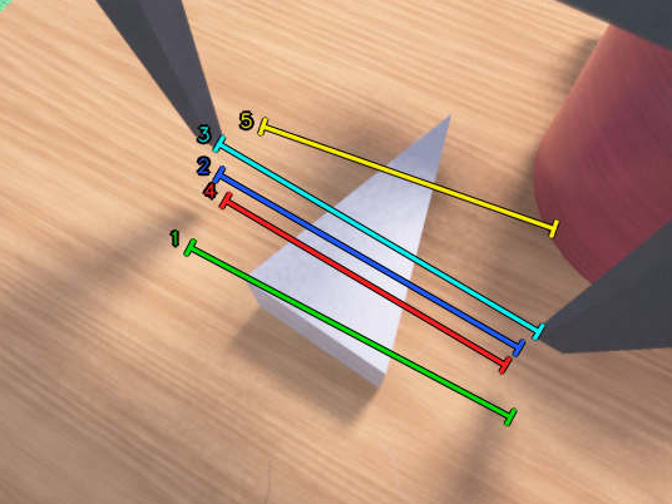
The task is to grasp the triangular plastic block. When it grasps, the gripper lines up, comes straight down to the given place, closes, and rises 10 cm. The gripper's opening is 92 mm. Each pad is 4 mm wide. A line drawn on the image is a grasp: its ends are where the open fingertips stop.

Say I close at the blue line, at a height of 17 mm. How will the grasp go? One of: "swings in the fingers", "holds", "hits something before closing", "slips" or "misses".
holds
